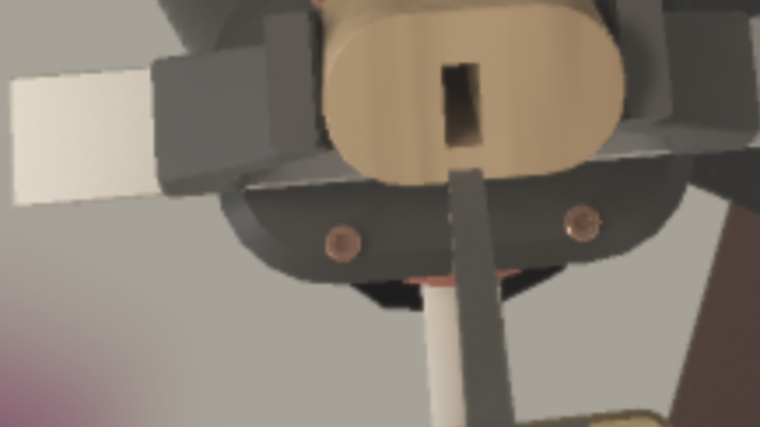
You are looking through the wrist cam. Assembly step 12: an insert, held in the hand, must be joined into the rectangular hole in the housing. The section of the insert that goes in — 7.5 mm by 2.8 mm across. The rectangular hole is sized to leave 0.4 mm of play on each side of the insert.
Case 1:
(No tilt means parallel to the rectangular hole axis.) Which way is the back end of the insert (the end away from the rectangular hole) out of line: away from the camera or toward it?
Toward it
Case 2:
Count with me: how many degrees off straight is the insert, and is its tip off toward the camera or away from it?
3 degrees, away from the camera.
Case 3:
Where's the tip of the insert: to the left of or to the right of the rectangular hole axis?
left
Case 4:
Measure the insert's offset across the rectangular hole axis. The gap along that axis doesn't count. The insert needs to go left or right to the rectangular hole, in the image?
Right
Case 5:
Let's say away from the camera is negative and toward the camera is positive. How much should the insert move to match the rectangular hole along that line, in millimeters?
+1.5 mm
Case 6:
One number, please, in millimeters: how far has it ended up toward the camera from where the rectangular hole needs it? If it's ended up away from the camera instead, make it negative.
-1.5 mm
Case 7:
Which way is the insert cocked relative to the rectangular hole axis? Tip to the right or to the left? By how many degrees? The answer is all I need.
right, 2°
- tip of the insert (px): [467, 212]
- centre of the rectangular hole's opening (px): [462, 105]
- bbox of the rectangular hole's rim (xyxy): [440, 62, 483, 148]
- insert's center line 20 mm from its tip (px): [478, 320]
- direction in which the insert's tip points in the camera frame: [-0.04, -0.17, 0.98]
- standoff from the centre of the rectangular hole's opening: 19.9 mm
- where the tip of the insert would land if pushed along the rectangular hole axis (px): [450, 123]
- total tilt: 4°
